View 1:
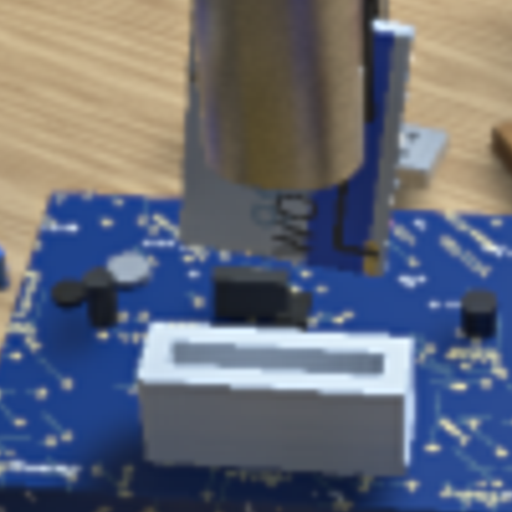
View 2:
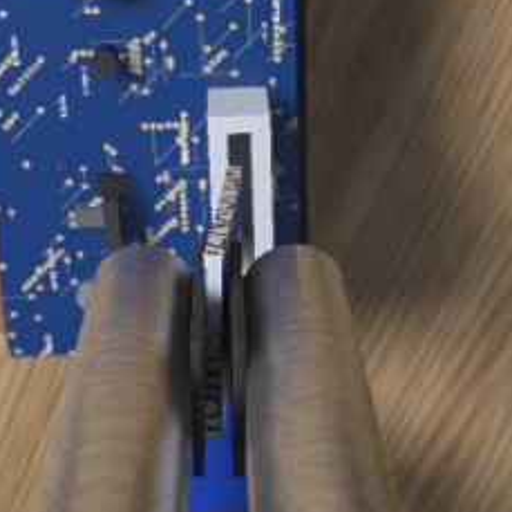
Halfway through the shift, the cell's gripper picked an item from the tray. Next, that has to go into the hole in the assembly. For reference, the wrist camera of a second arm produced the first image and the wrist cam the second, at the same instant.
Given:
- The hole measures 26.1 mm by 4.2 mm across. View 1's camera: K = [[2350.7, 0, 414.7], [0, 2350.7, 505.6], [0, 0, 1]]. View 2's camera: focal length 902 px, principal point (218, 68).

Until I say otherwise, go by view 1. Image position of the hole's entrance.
(275, 358)
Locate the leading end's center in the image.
(282, 256)
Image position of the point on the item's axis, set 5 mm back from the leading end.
(285, 220)
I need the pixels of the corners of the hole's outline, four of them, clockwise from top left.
(171, 340), (385, 352), (382, 376), (165, 364)
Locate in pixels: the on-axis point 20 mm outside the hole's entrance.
(266, 229)
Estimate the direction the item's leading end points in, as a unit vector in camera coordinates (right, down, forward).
[-0.11, 0.74, 0.66]
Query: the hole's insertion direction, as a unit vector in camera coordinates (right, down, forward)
[0.01, 0.69, 0.72]
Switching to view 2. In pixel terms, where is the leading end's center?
(234, 241)
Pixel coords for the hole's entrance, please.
(241, 204)
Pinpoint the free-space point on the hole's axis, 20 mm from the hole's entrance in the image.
(245, 266)
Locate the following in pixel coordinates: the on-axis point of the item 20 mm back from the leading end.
(222, 301)
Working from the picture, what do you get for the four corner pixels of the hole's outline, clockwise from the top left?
(226, 133), (252, 132), (256, 272), (231, 273)
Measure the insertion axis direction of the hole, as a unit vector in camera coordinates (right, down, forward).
[0.00, -0.31, 0.95]
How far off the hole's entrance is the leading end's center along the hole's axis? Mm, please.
14.8 mm
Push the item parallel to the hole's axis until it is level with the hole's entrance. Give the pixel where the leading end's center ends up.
(232, 198)
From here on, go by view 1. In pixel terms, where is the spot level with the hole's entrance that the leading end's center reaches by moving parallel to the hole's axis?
(288, 351)
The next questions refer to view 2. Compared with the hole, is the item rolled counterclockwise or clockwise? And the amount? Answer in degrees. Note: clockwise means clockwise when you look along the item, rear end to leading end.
2° clockwise
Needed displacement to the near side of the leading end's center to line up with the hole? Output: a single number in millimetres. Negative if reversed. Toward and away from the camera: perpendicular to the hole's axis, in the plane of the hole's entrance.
-1.3
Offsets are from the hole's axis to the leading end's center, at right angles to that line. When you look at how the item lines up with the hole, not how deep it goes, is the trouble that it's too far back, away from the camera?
No
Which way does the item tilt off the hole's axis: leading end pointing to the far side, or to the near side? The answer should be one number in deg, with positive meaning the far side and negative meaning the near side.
6
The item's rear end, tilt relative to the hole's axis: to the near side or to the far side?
Near side
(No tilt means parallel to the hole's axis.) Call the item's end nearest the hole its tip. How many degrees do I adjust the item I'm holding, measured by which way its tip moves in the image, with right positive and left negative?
-5°
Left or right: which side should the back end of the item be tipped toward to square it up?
Right
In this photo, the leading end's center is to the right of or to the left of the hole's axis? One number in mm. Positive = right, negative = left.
-1.5
